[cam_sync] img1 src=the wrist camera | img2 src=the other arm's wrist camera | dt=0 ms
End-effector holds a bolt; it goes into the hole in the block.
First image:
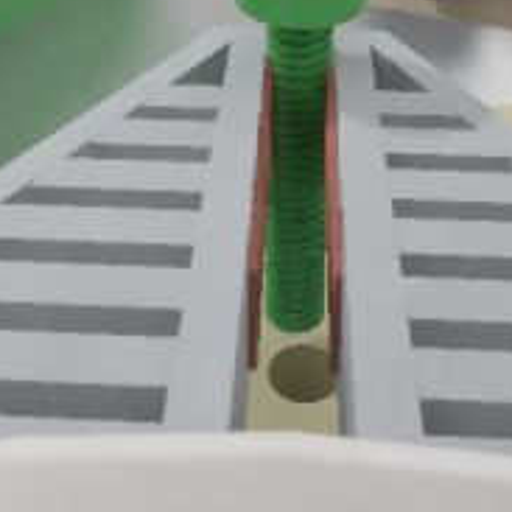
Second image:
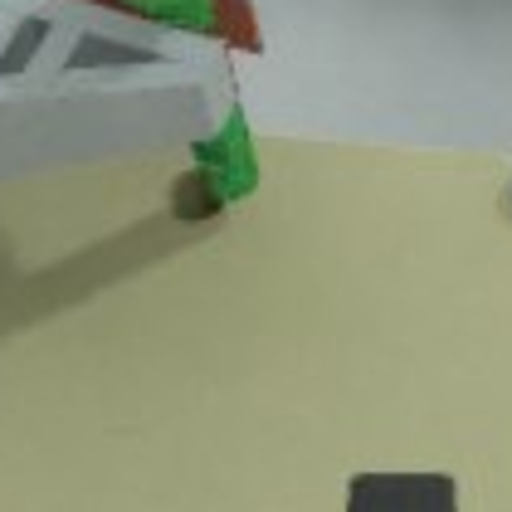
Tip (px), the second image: (232, 180)
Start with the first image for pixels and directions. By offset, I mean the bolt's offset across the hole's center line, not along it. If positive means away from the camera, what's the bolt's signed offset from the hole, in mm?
+4.4 mm
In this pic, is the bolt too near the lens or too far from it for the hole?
Too far
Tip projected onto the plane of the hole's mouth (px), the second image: (237, 197)
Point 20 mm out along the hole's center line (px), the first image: (307, 195)
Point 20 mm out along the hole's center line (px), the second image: (157, 76)
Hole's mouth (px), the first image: (303, 373)
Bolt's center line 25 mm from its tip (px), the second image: (186, 25)
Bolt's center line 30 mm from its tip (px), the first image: (300, 38)
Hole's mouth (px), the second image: (196, 194)
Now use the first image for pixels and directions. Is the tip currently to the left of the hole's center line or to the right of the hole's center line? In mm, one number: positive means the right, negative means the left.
-1.0
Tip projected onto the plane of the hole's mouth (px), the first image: (294, 336)
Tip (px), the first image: (294, 312)
